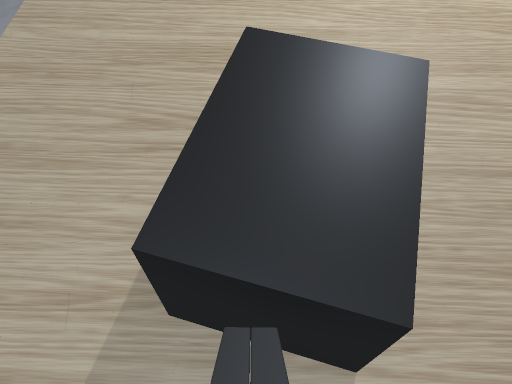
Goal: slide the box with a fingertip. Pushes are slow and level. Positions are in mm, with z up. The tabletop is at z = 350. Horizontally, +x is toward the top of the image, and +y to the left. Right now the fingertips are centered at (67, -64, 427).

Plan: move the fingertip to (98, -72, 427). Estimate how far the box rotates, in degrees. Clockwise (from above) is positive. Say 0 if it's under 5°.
0

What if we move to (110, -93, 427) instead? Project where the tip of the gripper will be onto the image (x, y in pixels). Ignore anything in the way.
(319, 231)

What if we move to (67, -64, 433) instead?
(250, 335)
